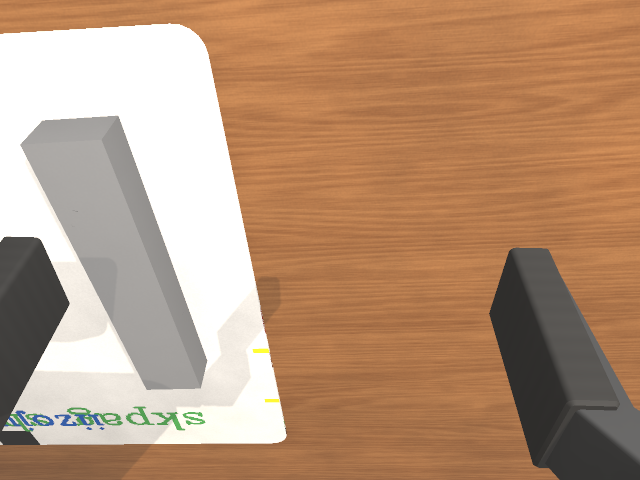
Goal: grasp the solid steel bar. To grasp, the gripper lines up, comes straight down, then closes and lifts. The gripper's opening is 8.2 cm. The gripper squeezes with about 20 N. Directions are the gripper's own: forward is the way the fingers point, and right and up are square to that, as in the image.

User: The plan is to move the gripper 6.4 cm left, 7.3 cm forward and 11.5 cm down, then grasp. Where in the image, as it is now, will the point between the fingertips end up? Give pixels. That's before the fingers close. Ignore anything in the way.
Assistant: [159, 343]

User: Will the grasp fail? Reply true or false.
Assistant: false
